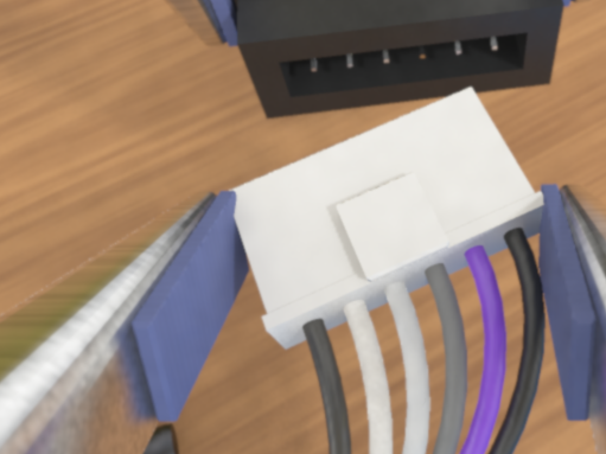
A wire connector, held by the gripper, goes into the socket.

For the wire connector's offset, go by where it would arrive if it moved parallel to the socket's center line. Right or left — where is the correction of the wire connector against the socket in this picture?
Right

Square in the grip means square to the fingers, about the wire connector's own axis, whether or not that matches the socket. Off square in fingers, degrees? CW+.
-3.1°

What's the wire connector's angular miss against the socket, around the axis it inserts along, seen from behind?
4.3 degrees counterclockwise

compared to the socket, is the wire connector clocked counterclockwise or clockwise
counterclockwise

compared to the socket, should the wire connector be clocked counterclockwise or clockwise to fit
clockwise

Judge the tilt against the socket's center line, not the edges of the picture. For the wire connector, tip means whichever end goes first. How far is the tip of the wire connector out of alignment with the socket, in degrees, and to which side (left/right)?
16.7 degrees, left
